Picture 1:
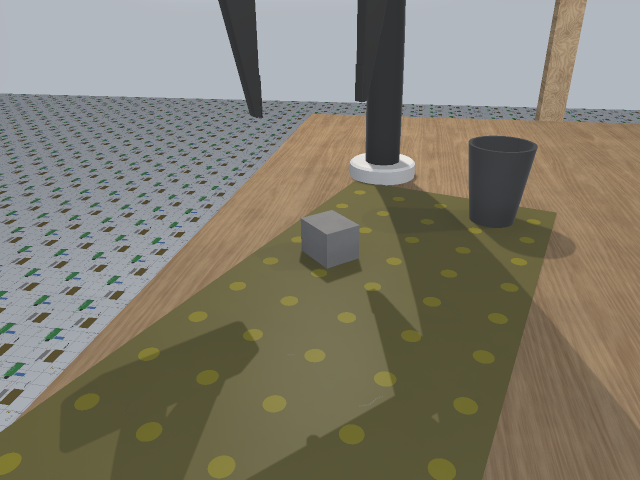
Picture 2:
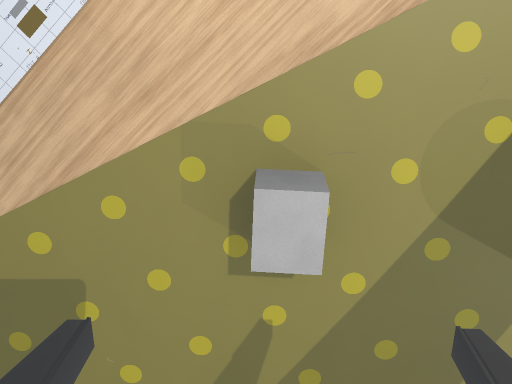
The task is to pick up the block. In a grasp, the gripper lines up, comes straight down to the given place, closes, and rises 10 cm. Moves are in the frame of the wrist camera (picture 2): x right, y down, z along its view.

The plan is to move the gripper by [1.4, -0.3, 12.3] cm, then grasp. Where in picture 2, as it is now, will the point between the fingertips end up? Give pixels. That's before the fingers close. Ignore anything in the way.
[289, 262]

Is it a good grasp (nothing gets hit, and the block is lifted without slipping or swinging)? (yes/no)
yes

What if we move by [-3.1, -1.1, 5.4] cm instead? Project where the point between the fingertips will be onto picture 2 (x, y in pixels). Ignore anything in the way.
[188, 268]

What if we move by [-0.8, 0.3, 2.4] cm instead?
[243, 324]

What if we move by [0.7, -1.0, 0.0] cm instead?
[296, 302]

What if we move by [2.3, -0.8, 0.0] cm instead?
[352, 309]
